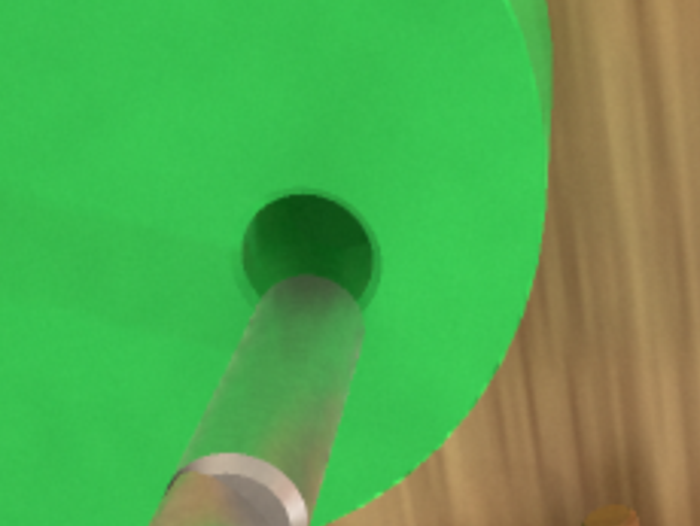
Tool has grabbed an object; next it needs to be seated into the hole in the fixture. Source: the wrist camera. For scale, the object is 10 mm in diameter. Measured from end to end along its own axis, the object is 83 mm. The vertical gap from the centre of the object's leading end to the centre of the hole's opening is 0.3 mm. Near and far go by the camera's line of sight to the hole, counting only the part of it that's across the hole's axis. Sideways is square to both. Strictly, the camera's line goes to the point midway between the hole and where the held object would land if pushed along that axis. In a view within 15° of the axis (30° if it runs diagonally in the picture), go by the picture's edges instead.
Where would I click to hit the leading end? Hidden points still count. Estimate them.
(310, 323)
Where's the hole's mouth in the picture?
(305, 261)
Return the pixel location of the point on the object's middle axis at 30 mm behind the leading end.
(251, 476)
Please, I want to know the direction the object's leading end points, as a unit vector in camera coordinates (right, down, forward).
[0.04, -0.41, 0.91]
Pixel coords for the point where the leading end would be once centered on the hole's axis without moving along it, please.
(305, 262)
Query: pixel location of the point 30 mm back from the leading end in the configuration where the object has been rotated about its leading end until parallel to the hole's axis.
(242, 481)
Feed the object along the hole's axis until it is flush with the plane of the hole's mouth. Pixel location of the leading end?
(311, 322)
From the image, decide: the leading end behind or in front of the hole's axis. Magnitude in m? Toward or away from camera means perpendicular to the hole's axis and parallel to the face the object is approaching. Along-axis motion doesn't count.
behind, 0.005 m
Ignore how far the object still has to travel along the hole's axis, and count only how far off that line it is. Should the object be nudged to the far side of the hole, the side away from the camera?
No
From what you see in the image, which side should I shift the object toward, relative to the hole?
The left
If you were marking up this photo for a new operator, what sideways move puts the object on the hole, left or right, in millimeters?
Left, 3 mm
